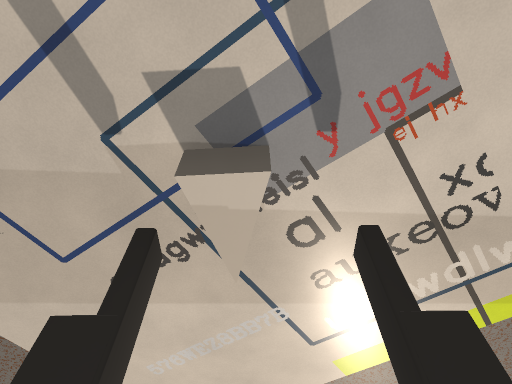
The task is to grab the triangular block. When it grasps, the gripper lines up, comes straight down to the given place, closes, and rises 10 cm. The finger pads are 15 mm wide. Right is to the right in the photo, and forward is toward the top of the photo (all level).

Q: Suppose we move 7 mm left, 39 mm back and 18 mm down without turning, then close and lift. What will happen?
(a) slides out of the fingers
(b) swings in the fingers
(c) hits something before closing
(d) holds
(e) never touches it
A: e

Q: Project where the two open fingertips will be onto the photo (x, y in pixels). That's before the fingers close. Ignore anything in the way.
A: (167, 282) and (318, 280)

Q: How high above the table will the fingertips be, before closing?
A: 9 mm
